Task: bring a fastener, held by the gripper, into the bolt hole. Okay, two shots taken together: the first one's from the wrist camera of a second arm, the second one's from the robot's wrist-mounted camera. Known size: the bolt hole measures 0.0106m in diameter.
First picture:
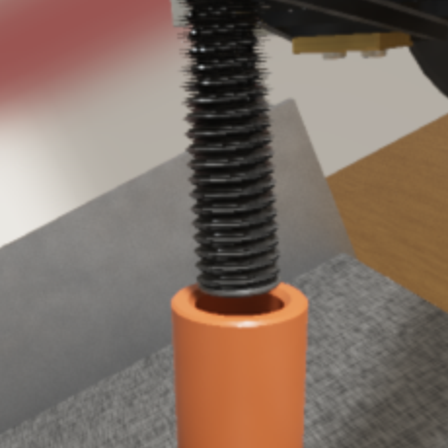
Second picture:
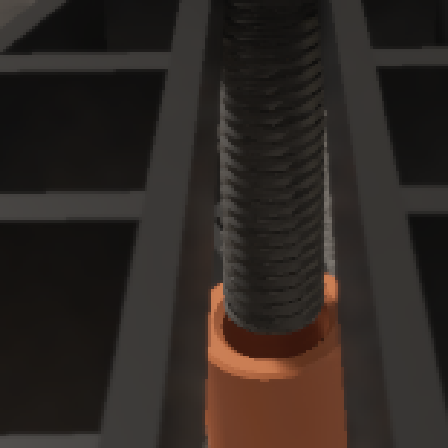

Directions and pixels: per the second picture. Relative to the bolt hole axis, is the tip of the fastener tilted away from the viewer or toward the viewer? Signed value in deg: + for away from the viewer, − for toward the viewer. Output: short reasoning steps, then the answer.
Tip at (273, 302)
30 mm back along its center line: (270, 27)
If it were straight, that would be at (244, 27)
The difference has a component of 2.4 px toward the viewer
At about 5.38 px/mm, that's 2.4 / 5.38 = 0.4 mm
Its back end leans asin(0.4 / 30) = 1° that way, so its tip points away from the viewer
So: 1
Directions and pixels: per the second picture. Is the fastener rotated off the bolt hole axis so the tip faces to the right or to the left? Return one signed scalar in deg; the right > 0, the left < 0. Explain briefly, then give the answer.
Tip at (273, 302)
30 mm back along its center line: (270, 27)
If it were straight, that would be at (244, 27)
The difference has a component of 26.1 px to the right
At about 11.34 px/mm, that's 26.1 / 11.34 = 2.3 mm
Its back end leans asin(2.3 / 30) = 4° that way, so its tip points to the left
So: -4
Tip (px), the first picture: (239, 286)
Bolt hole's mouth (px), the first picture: (239, 298)
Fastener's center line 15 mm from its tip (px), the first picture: (230, 152)
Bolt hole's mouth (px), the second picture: (275, 314)
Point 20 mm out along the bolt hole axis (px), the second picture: (256, 138)
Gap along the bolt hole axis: 1.5 mm
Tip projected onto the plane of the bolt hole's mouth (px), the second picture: (274, 314)
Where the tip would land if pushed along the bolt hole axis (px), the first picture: (239, 298)
